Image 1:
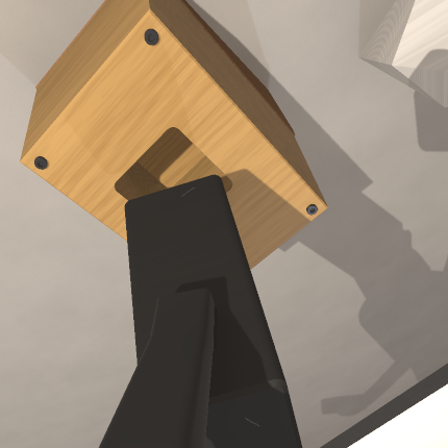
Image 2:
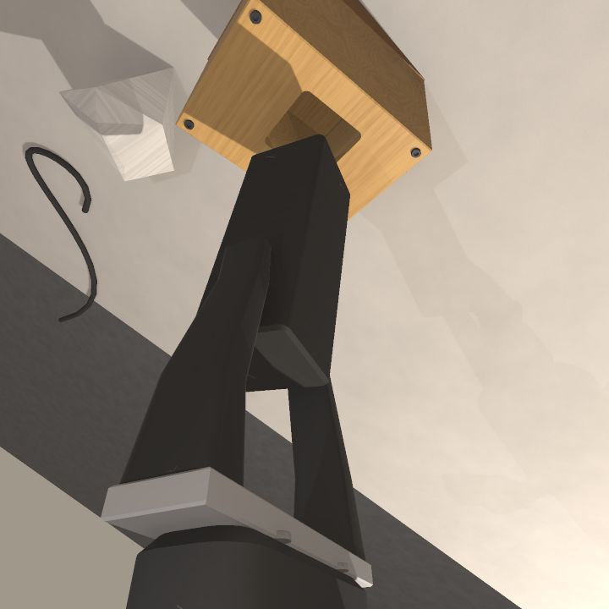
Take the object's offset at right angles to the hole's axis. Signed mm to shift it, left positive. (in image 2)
-2 mm

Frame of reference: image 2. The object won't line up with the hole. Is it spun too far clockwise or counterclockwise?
It's spun 29° too far clockwise.

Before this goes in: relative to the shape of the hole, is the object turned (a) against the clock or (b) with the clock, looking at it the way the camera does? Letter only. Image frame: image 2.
b

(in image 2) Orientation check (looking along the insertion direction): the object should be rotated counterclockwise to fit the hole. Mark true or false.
True

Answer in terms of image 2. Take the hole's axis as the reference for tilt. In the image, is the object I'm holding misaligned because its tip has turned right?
Yes

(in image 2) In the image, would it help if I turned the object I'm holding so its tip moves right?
No

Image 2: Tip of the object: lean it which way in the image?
Left
